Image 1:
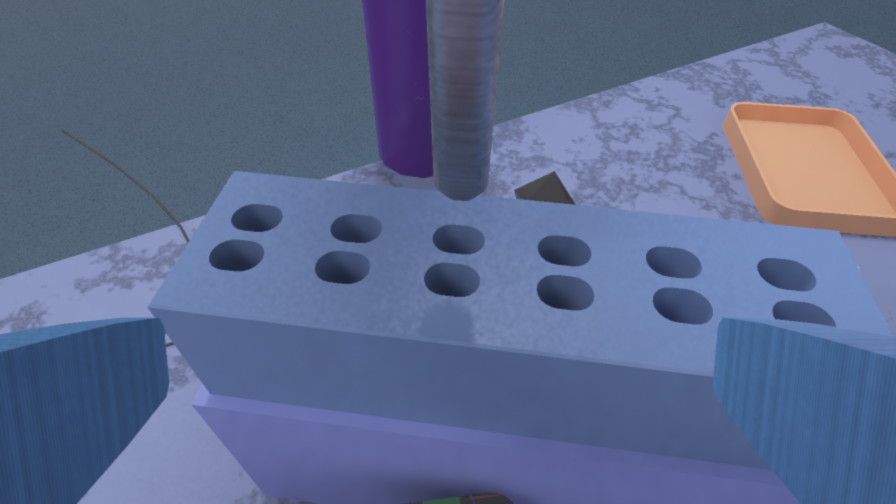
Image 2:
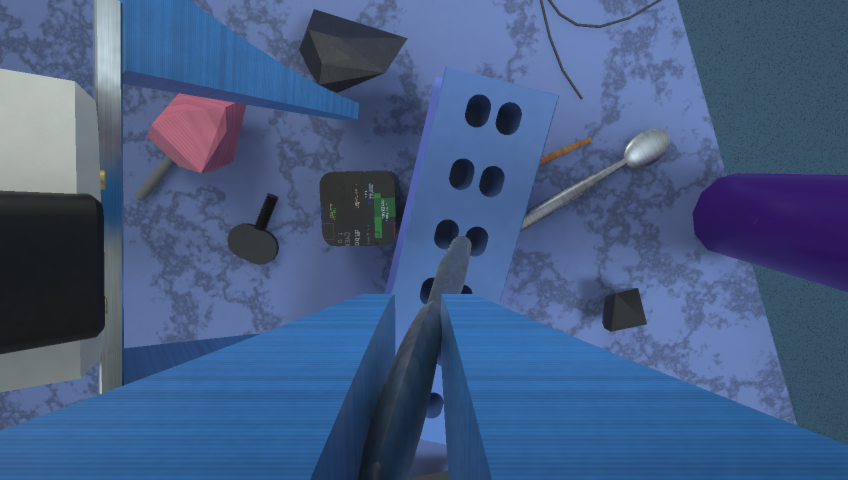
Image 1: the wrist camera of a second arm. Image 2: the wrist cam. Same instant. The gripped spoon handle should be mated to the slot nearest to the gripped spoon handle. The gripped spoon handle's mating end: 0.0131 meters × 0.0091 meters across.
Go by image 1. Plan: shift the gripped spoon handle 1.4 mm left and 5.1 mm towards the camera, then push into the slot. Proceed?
No. Tilt the gripped spoon handle's back end 8° away from the camera, pivoting on its leading end. Then make that move, and guide it straight in.
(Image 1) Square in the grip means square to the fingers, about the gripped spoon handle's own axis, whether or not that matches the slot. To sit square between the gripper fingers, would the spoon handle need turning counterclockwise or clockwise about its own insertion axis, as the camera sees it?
Counterclockwise
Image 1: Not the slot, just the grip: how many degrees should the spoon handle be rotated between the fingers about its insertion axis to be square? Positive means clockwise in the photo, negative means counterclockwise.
-13°
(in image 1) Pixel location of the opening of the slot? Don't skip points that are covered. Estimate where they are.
(452, 279)
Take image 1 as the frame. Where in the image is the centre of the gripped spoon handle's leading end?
(460, 191)
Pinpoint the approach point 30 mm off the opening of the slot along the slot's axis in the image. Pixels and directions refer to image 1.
(454, 200)
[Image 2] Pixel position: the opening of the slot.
(446, 234)
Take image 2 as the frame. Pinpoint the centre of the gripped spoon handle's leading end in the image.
(460, 248)
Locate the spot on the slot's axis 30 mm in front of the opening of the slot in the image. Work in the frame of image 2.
(450, 245)
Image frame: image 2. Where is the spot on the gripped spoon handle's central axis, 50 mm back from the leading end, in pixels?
(452, 271)
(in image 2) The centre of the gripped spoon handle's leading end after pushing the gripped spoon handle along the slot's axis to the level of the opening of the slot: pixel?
(455, 238)
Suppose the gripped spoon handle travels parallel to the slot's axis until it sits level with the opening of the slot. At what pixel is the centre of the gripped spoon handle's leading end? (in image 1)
(457, 265)
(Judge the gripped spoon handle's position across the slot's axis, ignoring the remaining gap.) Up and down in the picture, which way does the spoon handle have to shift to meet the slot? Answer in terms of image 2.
Up
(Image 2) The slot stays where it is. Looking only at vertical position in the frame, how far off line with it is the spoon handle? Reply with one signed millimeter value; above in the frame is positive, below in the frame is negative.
-2.1 mm
